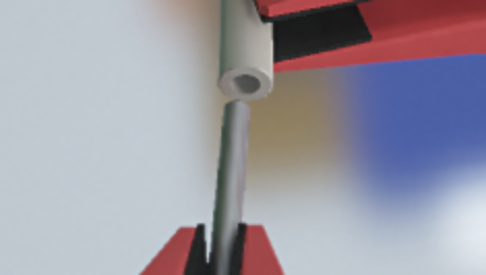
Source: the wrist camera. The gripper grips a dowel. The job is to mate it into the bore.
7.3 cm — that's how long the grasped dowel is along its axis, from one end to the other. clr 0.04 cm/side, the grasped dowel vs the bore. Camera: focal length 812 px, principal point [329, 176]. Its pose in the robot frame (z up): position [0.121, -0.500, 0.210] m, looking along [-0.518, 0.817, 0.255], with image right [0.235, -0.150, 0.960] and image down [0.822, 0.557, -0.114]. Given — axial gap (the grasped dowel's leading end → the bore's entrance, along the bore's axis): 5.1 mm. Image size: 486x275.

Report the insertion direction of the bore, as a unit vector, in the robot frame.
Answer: [-0.98, 0.00, 0.19]
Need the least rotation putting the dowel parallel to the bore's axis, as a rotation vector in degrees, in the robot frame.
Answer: [0, -3, -1]
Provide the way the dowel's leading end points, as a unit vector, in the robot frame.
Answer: [-0.97, -0.01, 0.24]
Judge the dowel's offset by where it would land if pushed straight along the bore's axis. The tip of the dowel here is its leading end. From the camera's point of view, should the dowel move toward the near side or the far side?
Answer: Toward the near side.
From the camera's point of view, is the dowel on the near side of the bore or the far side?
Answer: The far side.
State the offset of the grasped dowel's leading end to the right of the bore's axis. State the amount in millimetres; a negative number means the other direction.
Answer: -2
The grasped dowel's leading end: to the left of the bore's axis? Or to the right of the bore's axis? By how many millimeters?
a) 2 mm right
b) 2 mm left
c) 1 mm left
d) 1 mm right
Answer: b
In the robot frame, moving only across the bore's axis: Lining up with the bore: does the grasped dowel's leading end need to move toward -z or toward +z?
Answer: +z
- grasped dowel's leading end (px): [237, 106]
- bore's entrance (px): [245, 84]
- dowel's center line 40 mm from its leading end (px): [224, 252]
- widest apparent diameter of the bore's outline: 30 px
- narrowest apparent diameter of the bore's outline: 20 px
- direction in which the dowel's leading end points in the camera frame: [0.00, -0.83, 0.56]
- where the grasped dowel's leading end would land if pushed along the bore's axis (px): [237, 89]
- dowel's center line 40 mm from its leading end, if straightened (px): [235, 252]
